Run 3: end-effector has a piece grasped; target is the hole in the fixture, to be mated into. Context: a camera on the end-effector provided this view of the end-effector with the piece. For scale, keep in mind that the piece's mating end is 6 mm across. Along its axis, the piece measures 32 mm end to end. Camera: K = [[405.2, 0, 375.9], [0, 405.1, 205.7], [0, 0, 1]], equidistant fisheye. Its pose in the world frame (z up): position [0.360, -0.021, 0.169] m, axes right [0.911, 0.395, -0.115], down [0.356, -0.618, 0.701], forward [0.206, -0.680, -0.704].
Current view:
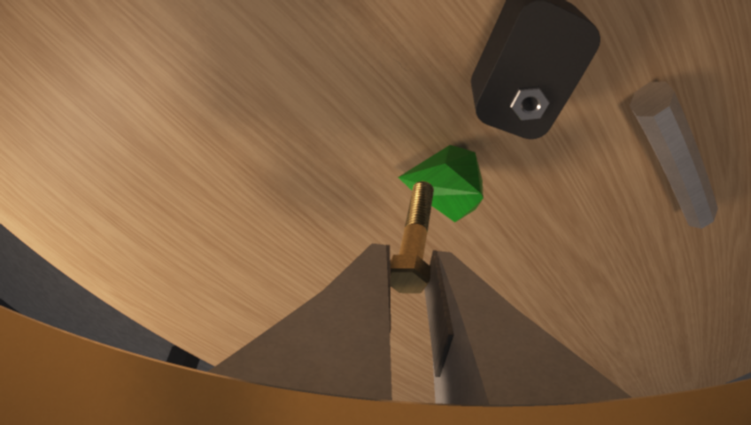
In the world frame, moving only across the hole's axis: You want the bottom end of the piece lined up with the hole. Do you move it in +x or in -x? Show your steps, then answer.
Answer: Move right ≈ 39.4 mm, along [0.75, 0.66, 0.00]
Move away from the camera ≈ 15.4 mm, along [0.66, -0.75, 0.00]
x: 39.4 × 0.75 + 15.4 × 0.66 = 39.7 mm
So: +x
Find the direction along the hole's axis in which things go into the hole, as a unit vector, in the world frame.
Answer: [0.00, 0.00, -1.00]
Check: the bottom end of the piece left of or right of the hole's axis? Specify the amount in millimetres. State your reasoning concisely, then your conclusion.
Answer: Tip at (423,188), hole at (530,105)
Gap along the axis ≈ 58.4 mm
Pushed straight in, it lands at (427,88)
Its miss has a component of 98.9 px left
Scale that way ≈ 2.51 px/mm
Offset = 98.9 / 2.51 = 39.4 mm
So: Left, 39.4 mm
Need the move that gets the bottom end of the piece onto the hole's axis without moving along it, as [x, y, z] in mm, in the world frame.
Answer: [39.8, 14.4, 0.0]
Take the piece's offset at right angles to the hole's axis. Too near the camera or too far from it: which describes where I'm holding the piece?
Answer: Too near the camera.
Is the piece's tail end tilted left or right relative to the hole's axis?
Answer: Left
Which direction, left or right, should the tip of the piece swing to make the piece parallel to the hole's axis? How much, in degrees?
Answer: Left, 5°
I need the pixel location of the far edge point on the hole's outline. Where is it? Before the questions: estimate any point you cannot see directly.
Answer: (531,112)
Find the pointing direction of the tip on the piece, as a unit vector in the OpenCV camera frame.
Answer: [0.20, -0.69, 0.69]
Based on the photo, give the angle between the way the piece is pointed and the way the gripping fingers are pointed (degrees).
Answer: 23°
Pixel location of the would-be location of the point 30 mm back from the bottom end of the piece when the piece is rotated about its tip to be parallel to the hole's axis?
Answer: (418,278)
